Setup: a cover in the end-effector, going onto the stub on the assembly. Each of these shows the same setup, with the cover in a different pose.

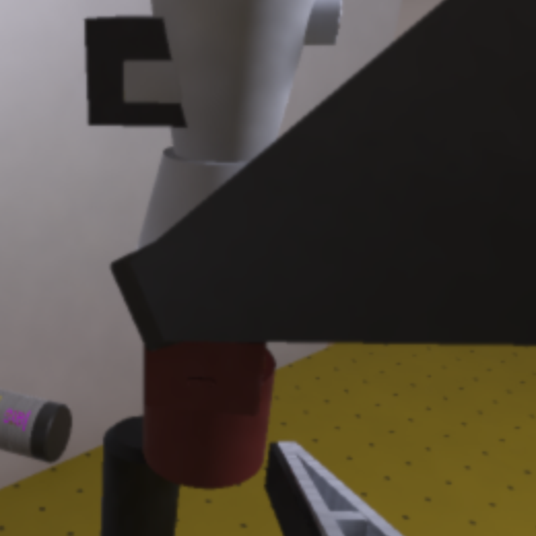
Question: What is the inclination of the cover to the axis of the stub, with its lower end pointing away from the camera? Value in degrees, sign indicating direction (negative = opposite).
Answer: 2
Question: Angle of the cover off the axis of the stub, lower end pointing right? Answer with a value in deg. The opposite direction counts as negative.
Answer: 3
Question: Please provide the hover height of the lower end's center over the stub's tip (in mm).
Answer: 0.8 mm

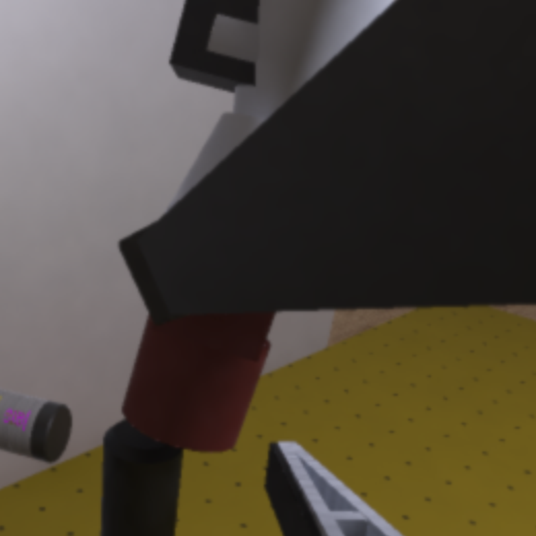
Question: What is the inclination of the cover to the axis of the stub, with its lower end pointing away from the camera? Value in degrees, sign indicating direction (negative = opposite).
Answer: -11
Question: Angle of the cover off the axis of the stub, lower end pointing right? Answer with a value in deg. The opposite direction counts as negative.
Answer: -12
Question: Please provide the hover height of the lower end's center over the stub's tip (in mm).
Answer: 4.7 mm

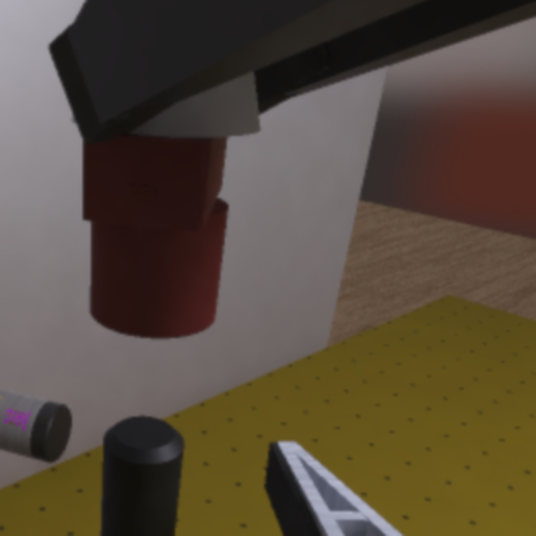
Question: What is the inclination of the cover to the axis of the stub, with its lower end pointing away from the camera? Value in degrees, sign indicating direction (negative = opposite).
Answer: 0
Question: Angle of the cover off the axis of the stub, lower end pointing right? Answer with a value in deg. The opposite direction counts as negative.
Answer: 0
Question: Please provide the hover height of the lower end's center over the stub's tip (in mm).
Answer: 24.7 mm

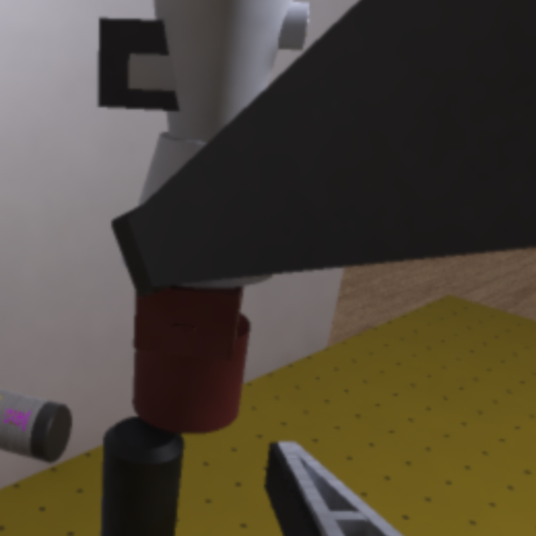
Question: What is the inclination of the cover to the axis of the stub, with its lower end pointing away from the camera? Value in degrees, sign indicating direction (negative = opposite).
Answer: 0
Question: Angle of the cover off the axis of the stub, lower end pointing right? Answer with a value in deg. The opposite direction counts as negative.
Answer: 1
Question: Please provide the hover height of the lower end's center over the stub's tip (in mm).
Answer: 0.3 mm

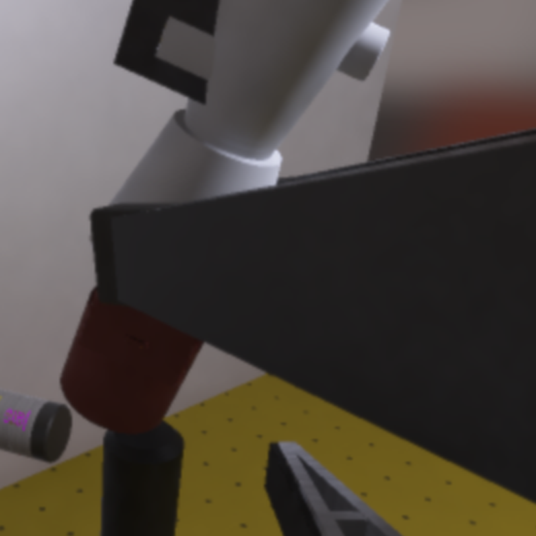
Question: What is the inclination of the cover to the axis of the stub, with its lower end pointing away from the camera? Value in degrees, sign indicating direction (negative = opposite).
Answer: 12
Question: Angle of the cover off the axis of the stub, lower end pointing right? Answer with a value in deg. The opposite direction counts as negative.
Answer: -17
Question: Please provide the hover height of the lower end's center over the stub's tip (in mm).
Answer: 5.8 mm

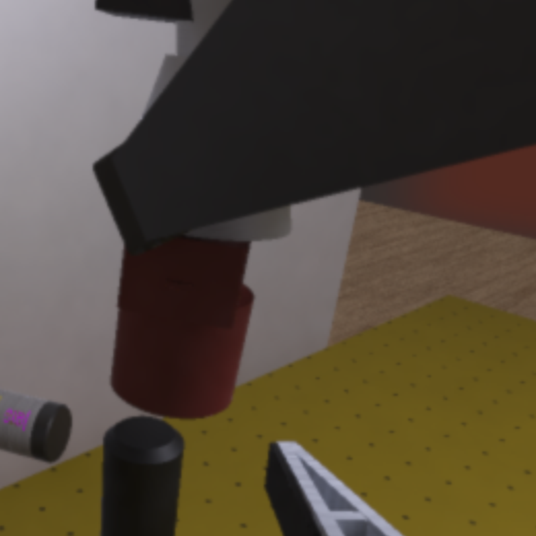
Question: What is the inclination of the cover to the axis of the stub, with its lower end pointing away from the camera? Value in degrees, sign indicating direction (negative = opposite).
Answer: -1
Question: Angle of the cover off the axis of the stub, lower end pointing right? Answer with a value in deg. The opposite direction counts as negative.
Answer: -4
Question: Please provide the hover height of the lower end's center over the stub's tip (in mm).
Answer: 12.1 mm

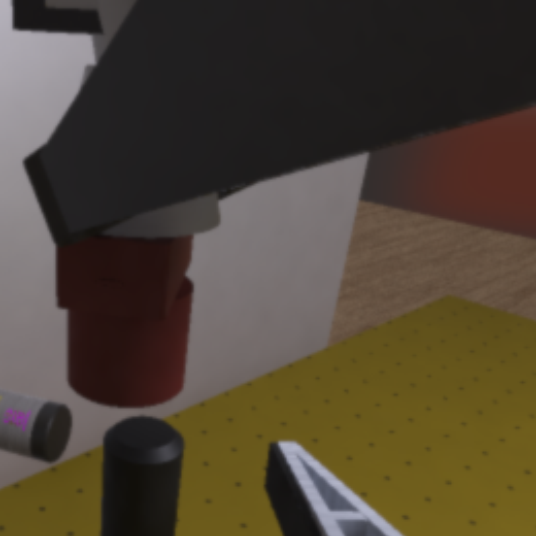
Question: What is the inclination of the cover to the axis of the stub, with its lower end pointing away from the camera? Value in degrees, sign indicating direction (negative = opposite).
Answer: -1
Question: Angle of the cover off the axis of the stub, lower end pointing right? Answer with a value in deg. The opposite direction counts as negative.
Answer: 0
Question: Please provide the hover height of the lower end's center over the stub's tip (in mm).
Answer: 10.3 mm

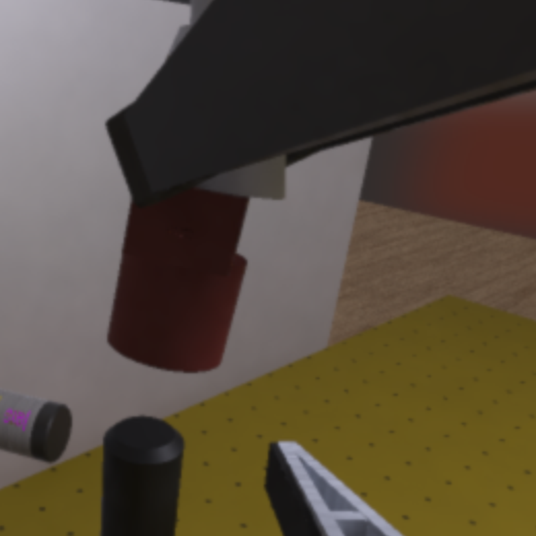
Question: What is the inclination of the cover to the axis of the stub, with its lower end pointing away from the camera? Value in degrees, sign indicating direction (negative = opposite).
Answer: -6
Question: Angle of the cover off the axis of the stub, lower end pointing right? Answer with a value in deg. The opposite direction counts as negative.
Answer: -8
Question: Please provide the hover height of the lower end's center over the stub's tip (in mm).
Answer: 15.6 mm
